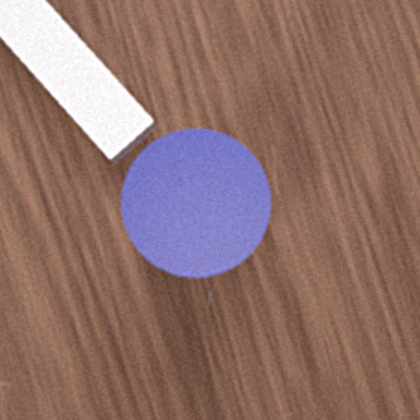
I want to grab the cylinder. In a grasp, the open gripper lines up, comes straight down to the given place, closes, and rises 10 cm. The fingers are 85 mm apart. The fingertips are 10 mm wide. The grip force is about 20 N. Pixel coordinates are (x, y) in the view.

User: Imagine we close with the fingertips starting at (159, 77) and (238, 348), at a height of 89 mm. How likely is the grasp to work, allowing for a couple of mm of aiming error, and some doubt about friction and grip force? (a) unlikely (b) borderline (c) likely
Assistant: c
